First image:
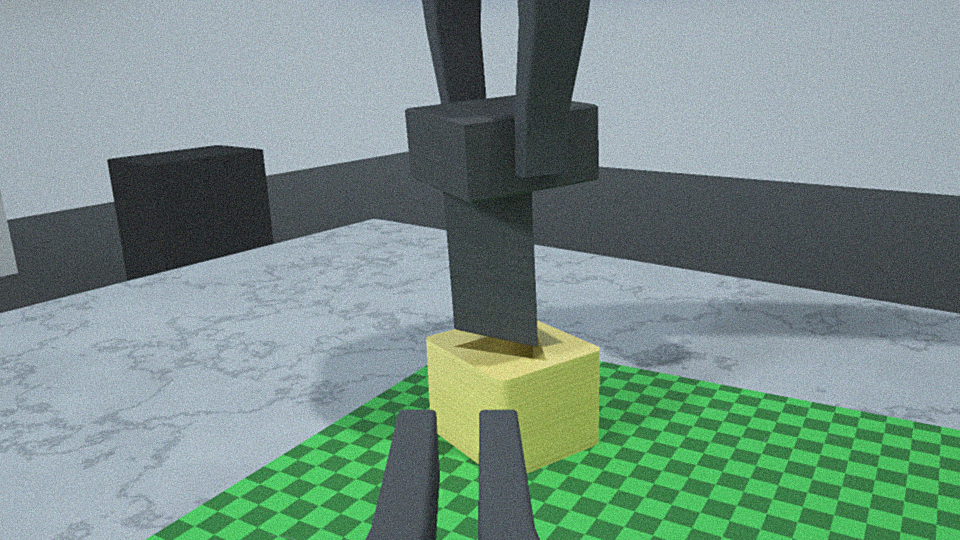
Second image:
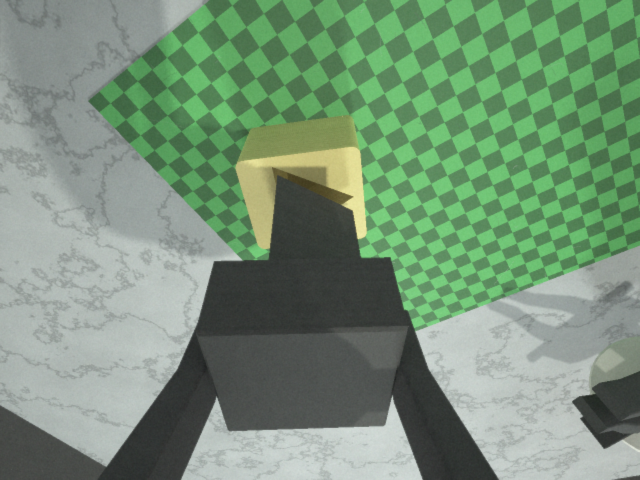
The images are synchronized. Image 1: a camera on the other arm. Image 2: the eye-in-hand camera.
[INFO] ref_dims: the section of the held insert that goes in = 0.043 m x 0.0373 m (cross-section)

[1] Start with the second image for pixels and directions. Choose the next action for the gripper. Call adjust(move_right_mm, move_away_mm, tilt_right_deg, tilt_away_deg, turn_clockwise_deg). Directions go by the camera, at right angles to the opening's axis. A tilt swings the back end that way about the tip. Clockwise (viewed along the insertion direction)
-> adjust(-0.1, -0.4, -2, -3, -8)
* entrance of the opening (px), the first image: (510, 343)
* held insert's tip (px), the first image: (509, 328)
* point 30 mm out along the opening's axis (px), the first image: (509, 279)
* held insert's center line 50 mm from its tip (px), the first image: (503, 220)
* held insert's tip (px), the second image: (304, 210)
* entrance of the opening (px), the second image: (304, 202)
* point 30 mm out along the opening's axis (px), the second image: (302, 235)
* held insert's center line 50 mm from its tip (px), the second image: (304, 280)
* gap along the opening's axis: 7.1 mm
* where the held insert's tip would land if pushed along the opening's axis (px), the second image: (305, 203)
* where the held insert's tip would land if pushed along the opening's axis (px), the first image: (510, 343)
